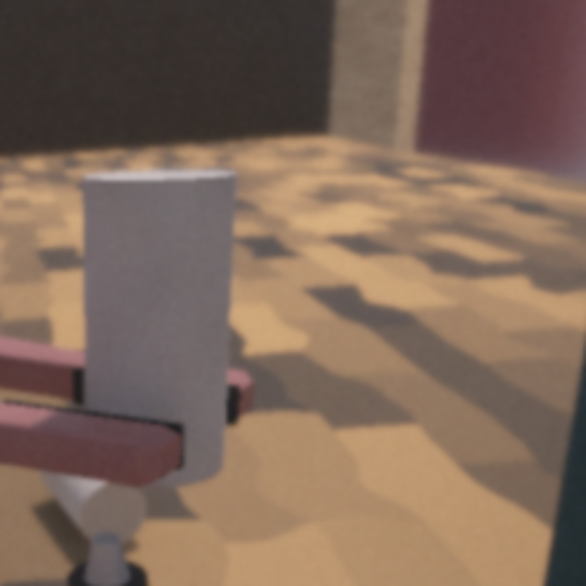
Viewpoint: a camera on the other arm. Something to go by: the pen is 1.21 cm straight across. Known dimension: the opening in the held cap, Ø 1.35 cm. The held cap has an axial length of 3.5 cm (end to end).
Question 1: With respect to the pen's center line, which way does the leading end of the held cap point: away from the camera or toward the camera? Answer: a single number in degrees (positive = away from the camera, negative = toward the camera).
-2
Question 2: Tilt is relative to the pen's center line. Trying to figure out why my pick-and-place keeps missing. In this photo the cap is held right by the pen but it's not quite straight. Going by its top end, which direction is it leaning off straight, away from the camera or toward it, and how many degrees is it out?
Away from the camera, 2°
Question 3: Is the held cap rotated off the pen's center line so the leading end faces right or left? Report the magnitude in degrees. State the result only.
2 deg left
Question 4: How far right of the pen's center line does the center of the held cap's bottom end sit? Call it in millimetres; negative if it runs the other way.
7
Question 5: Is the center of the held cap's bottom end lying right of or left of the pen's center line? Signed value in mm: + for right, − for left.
7
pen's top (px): (105, 538)
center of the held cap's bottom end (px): (153, 464)
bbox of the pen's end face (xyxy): [92, 532, 119, 544]
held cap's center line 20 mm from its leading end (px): (156, 307)
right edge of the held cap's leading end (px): (222, 464)
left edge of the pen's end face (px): (92, 538)
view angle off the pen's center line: 63 deg
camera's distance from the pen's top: 12.5 cm
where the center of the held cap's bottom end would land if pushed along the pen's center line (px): (155, 537)
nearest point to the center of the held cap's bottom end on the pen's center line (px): (102, 466)
